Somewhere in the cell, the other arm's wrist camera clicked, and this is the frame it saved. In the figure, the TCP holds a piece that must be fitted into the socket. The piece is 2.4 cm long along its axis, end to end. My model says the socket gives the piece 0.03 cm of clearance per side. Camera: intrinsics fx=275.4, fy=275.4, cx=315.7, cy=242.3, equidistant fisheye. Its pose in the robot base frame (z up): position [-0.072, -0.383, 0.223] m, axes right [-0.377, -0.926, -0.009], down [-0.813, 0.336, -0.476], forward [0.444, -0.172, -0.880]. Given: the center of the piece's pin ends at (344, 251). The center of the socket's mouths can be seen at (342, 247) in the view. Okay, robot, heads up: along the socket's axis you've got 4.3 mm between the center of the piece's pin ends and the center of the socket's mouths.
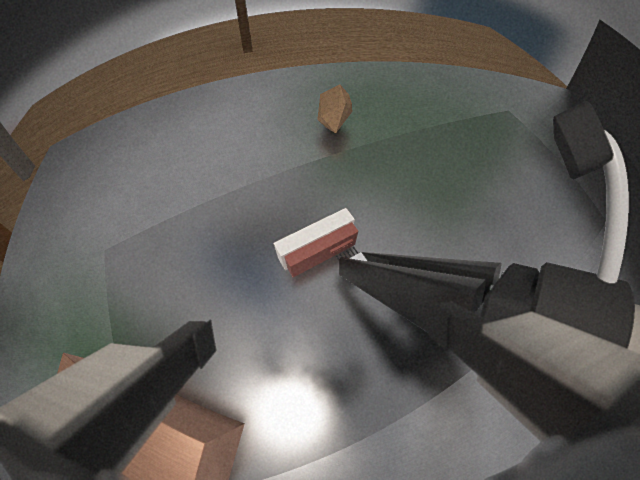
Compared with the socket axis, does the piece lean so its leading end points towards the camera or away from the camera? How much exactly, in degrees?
0.2° away

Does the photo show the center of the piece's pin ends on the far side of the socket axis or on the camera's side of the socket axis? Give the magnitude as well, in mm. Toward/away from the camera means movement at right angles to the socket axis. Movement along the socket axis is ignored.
Unclear from this view: probably between 9.0 mm to the camera's side and 2.0 mm to the far side. I'd look again from closer, or from another side.

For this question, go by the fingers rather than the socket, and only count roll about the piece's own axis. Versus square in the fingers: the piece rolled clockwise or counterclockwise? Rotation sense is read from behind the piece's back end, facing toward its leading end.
counterclockwise

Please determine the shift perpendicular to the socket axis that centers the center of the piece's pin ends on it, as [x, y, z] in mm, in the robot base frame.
[0.0, 0.0, -0.1]

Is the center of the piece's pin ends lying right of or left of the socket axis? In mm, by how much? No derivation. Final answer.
0.1 mm right

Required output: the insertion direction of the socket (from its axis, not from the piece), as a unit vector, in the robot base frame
[0.99, 0.13, 0.00]

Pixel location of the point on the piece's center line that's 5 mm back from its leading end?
(347, 255)

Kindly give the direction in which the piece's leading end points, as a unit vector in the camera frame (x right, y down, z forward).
[-0.49, -0.76, 0.42]

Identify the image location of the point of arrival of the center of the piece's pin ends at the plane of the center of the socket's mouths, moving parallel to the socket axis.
(342, 247)

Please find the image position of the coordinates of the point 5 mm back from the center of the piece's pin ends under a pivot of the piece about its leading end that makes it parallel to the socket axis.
(347, 255)
